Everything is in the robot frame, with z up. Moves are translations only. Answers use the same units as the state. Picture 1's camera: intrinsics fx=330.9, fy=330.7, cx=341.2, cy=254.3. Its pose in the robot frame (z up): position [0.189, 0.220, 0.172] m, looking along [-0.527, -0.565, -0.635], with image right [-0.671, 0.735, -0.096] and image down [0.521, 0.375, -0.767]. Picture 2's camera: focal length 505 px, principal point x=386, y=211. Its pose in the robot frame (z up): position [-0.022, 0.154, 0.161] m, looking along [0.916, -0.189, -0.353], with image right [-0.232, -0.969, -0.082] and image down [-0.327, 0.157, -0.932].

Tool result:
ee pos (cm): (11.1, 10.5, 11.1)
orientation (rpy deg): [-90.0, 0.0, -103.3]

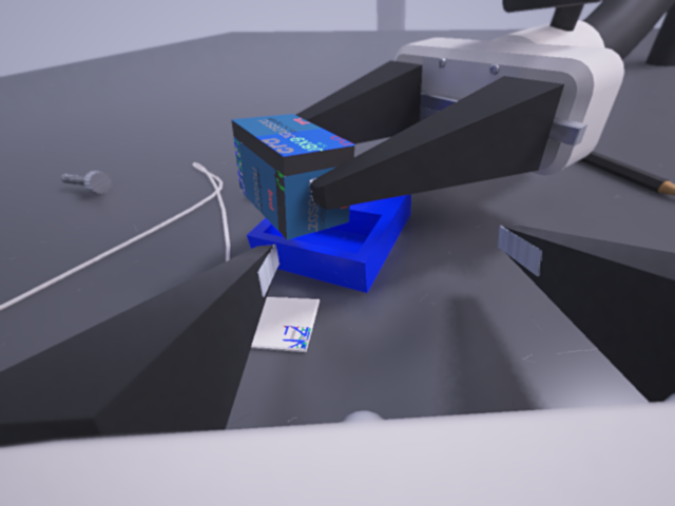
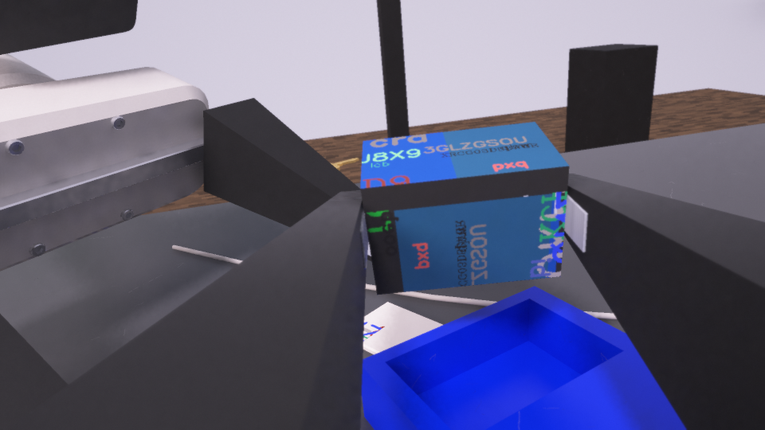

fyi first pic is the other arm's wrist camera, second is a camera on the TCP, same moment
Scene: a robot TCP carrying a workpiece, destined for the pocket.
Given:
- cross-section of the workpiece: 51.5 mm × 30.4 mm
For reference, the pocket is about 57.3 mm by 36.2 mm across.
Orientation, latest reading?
[-90.0, 0.0, -103.3]
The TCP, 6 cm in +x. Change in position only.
(6.0, 0.0, 0.0)
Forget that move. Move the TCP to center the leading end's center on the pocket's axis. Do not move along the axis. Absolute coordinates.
(9.0, 10.1, 11.1)
